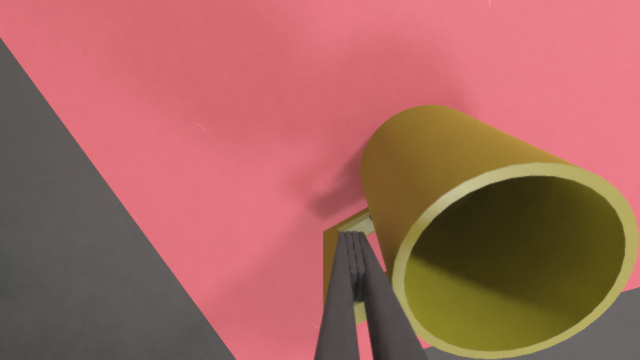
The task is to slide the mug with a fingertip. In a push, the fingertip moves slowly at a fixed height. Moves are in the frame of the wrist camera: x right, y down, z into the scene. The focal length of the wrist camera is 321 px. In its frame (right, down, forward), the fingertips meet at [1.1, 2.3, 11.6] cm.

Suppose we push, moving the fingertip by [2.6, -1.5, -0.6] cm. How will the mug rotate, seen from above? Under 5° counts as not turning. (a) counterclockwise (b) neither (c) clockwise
c
